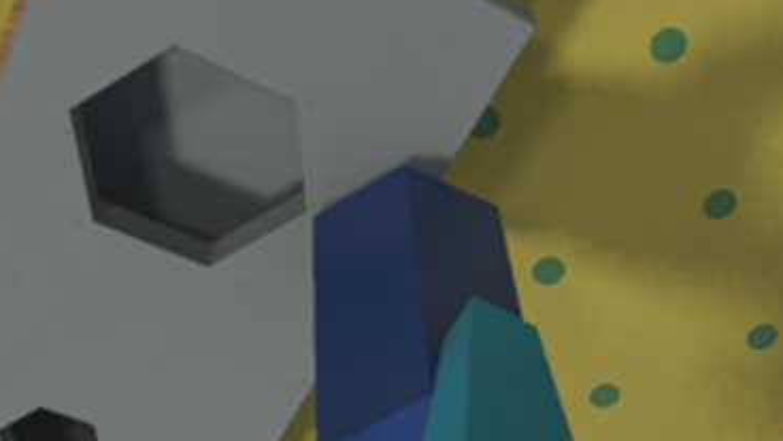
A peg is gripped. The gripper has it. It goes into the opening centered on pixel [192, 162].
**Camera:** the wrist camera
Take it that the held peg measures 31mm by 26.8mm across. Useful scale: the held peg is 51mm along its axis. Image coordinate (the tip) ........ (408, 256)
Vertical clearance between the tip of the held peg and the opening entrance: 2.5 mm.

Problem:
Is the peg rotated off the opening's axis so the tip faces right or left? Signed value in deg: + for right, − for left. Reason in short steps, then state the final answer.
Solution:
Tip at (408, 256)
30 mm back along its center line: (422, 383)
If it were straight, that would be at (422, 383)
The difference has a component of 0.0 px left
At about 7.64 px/mm, that's 0.0 / 7.64 = 0.0 mm
Its back end leans asin(0.0 / 30) = 0° that way
=> 0

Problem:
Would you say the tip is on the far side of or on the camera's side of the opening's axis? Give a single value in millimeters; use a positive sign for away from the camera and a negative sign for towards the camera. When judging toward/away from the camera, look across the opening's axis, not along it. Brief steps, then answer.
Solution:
Tip at (408, 256), opening at (192, 162)
Gap along the axis ≈ 2.5 mm
Pushed straight in, it lands at (407, 247)
Its miss has a component of 80.2 px away from the camera
Scale that way ≈ 6.02 px/mm
Offset = 80.2 / 6.02 = 13.3 mm
=> 13.3

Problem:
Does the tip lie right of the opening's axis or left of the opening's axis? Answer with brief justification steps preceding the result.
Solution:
Tip at (408, 256), opening at (192, 162)
Gap along the axis ≈ 2.5 mm
Pushed straight in, it lands at (407, 247)
Its miss has a component of 214.1 px right
Scale that way ≈ 7.01 px/mm
Offset = 214.1 / 7.01 = 30.5 mm
=> Right
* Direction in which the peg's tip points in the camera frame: [-0.12, -0.65, 0.75]
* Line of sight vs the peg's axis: 33°
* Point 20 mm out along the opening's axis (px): (182, 240)
